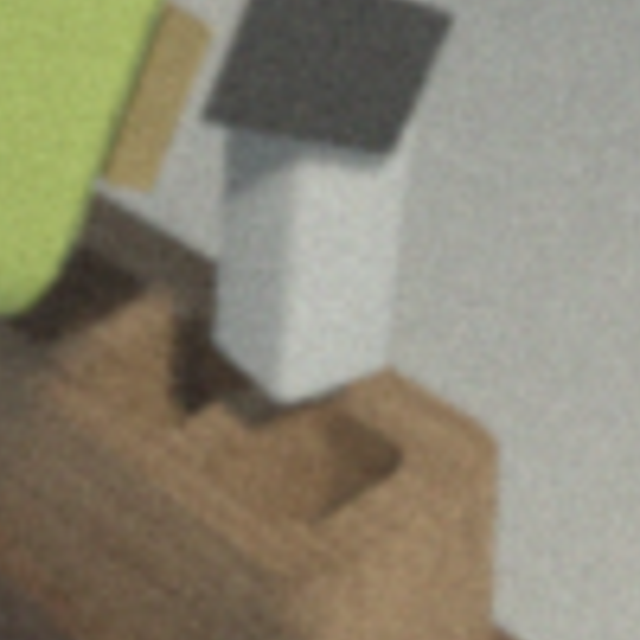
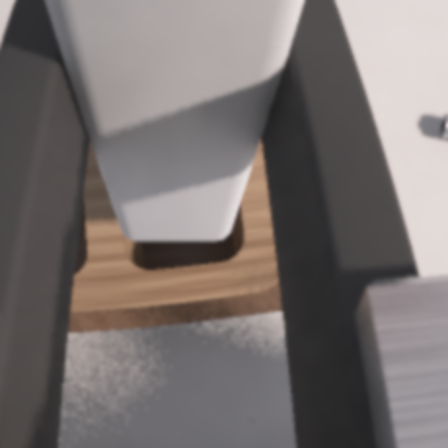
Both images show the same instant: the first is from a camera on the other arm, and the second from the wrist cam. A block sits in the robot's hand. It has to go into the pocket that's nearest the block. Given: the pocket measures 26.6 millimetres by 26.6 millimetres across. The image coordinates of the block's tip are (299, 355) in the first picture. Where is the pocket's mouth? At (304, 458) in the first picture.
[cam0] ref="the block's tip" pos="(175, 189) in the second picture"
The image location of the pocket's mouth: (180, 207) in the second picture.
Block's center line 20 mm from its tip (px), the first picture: (308, 245)
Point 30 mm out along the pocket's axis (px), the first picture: (294, 307)
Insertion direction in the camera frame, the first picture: [0.02, 0.71, 0.71]
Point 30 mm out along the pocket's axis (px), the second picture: (174, 182)
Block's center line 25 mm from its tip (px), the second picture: (175, 142)
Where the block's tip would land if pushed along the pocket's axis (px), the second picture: (179, 205)
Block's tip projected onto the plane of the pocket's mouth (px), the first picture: (305, 456)
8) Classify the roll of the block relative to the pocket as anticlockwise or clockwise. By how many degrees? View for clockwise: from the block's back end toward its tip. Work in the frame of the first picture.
5.8° clockwise
